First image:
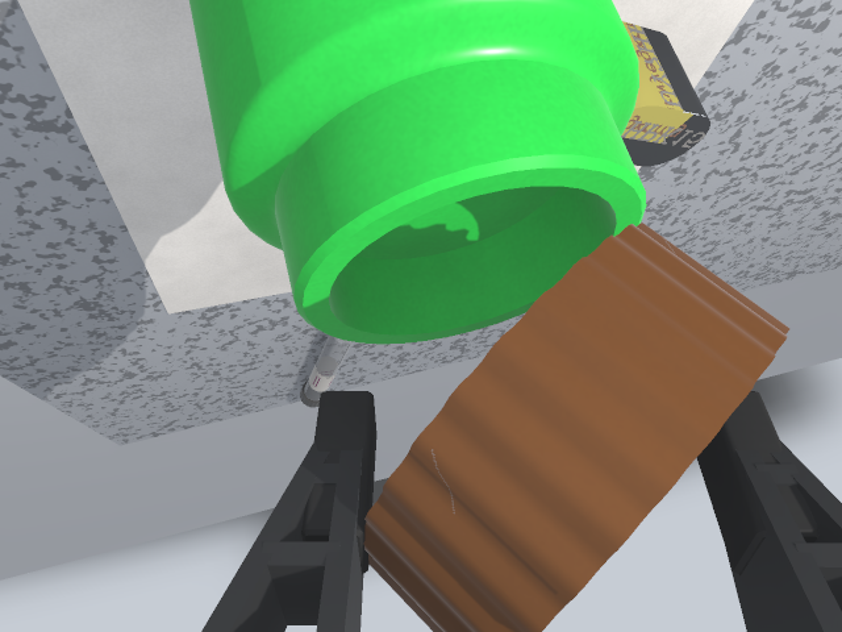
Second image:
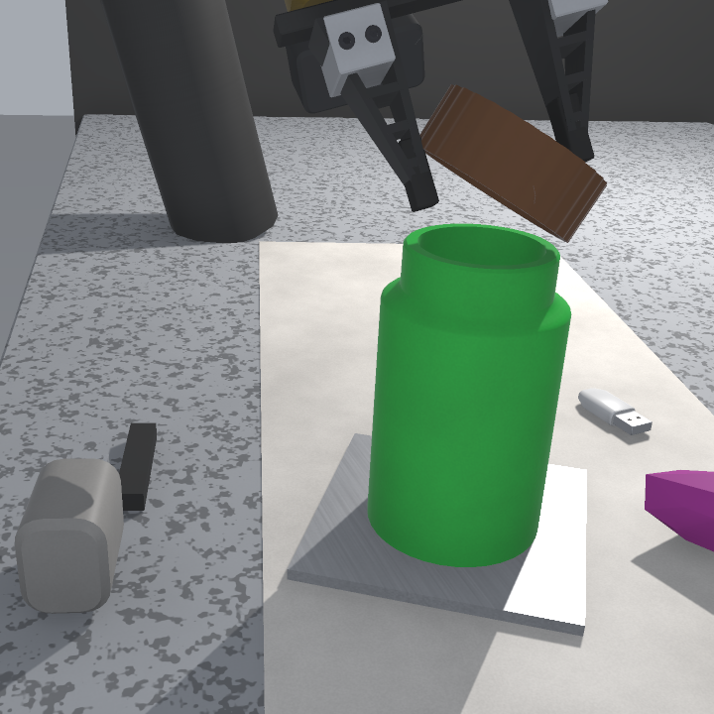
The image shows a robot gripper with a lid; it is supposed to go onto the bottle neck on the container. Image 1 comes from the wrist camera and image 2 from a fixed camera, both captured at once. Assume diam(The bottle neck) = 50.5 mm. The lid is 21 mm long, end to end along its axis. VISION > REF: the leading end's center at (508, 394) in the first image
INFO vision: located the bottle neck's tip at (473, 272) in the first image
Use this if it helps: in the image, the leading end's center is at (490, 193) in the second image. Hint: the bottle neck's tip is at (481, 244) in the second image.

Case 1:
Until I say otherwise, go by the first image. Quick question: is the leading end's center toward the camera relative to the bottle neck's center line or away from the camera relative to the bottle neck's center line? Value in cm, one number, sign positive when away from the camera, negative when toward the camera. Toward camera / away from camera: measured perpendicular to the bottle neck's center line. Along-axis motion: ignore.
+0.29
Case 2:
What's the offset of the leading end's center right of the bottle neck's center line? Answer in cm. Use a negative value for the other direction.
-0.06
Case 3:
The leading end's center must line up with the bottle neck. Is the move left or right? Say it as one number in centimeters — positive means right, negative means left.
+0.06
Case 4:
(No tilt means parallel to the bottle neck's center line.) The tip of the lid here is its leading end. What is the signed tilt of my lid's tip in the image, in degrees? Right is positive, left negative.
-31.0°
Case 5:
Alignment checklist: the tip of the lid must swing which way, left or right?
right
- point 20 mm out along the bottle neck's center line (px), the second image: (488, 183)
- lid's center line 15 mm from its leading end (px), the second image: (517, 151)
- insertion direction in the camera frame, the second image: [-0.05, 0.91, 0.41]
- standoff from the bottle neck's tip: 1.75 cm
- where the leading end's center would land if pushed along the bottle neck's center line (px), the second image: (484, 247)
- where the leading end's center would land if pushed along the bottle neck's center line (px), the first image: (472, 281)
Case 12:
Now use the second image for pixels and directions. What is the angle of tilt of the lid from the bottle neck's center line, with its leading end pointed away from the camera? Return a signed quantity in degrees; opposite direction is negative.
-15.7
